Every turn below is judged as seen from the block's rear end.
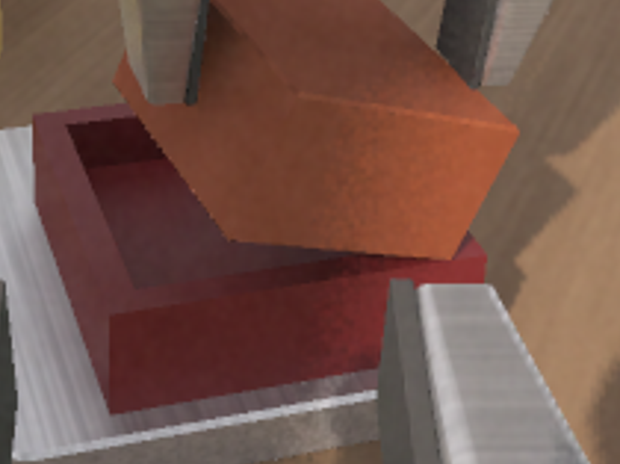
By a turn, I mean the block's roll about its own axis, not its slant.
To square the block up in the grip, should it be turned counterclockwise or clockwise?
clockwise

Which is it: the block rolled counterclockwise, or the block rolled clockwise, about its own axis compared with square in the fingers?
counterclockwise
